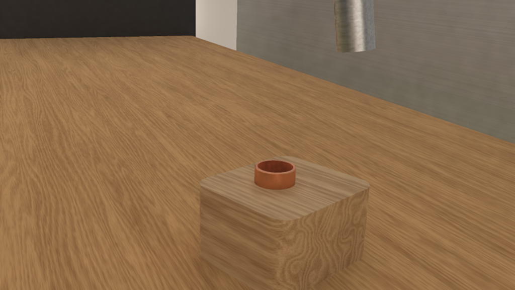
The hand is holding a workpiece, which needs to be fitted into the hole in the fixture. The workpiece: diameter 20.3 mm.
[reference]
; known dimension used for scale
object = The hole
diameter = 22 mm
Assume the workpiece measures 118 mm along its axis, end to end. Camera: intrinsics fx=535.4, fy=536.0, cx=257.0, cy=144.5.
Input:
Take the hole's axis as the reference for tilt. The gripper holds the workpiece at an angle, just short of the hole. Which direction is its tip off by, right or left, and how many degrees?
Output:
Right, 8 degrees
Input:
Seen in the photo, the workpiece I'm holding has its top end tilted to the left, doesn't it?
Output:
Yes
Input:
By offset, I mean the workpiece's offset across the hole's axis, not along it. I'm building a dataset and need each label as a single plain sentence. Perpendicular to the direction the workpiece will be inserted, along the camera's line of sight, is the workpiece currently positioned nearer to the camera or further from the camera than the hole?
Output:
It is positioned nearer to the camera.
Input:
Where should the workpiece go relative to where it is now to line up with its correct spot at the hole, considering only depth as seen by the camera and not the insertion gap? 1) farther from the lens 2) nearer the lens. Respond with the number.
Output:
1
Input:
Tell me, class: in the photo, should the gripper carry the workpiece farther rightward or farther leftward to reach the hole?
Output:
It should carry it farther leftward.
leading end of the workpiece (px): (355, 49)
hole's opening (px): (275, 166)
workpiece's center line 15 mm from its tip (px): (354, 21)
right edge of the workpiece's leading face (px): (375, 47)
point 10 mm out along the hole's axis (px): (276, 150)
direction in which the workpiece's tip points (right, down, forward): [0.11, 0.96, 0.26]
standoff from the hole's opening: 74.5 mm
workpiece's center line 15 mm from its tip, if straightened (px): (358, 21)
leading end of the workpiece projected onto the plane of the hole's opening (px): (344, 180)
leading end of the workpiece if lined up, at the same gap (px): (280, 42)
